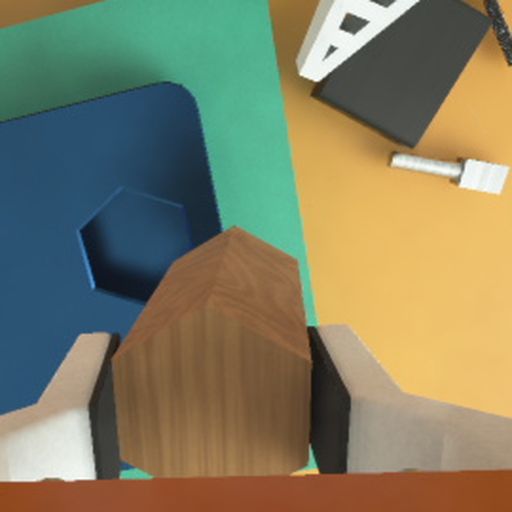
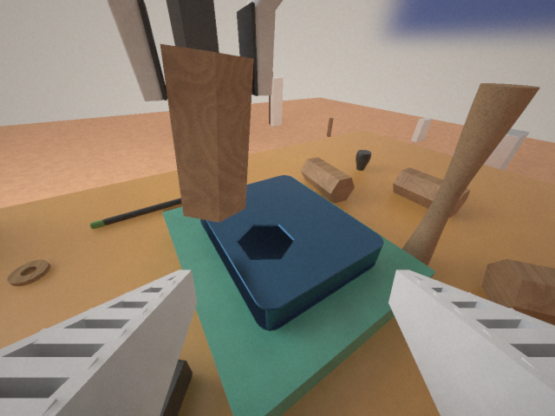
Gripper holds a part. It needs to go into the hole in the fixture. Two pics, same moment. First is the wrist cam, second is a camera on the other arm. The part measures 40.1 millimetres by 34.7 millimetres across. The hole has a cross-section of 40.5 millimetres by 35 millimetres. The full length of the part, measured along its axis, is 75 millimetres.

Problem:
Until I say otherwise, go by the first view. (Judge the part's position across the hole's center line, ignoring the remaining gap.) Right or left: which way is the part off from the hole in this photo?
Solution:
It's off to the right.

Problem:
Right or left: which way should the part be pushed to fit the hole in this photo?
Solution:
It should be pushed to the left.

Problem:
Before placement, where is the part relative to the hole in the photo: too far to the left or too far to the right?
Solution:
It's too far to the right.

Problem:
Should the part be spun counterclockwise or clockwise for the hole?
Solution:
Counterclockwise

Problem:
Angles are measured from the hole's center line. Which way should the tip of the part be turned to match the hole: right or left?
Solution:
Left

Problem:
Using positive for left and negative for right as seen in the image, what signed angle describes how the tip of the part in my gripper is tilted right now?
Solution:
-6.2°

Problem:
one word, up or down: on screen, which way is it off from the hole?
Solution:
down

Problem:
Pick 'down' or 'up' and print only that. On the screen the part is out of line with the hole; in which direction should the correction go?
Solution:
up

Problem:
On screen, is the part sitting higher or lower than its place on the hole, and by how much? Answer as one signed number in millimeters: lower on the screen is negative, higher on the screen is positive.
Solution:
-5 mm
